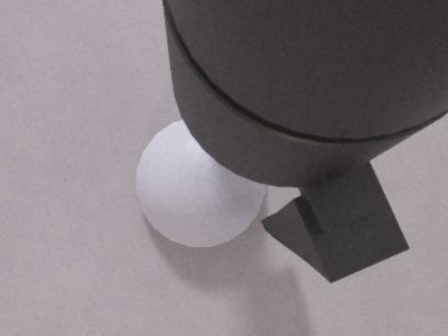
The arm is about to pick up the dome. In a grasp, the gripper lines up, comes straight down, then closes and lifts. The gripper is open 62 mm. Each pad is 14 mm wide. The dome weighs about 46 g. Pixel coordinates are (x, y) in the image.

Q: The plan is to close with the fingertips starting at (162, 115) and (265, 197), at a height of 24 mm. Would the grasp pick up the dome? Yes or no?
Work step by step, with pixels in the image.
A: Way in: clear.
The fingers overlap it by 9 mm from their tips.
They meet a corner or a slope.
That's too steep for friction to hold.
Answer: No
